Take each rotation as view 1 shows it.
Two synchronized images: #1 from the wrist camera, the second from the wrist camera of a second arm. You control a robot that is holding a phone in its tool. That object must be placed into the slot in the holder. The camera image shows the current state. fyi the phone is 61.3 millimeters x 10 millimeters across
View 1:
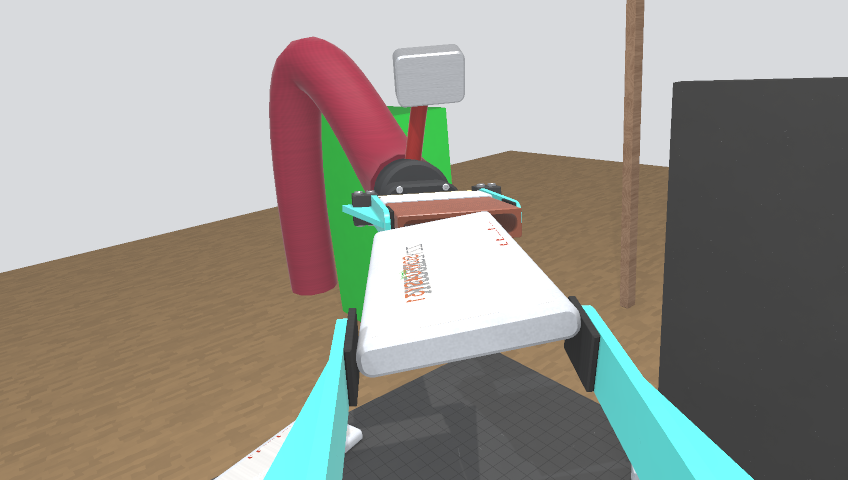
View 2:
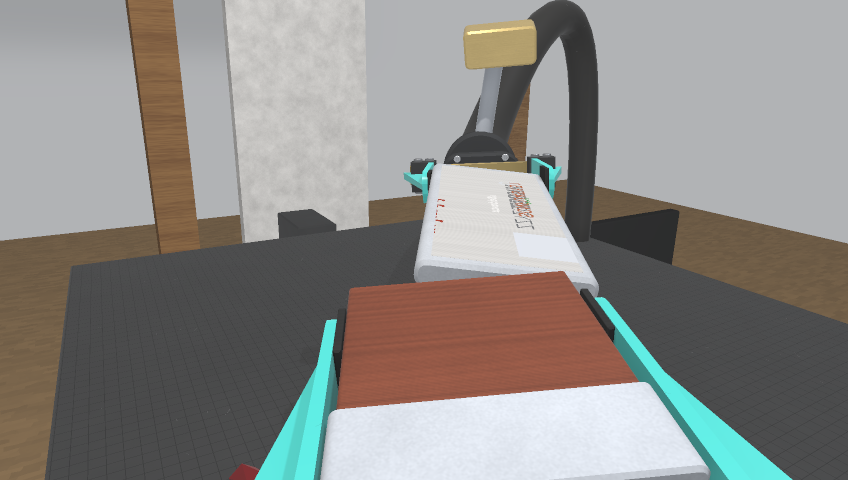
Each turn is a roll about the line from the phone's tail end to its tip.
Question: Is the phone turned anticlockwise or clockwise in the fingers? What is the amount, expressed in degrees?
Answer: 9 degrees anticlockwise

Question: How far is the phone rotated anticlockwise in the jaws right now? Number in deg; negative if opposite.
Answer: 9
